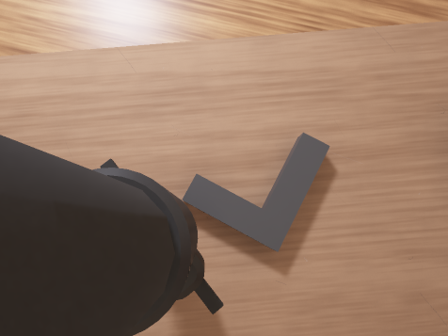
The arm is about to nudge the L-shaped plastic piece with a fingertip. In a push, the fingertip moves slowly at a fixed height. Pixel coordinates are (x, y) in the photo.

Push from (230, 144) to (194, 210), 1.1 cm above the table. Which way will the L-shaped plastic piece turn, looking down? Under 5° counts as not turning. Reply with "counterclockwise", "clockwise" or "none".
counterclockwise
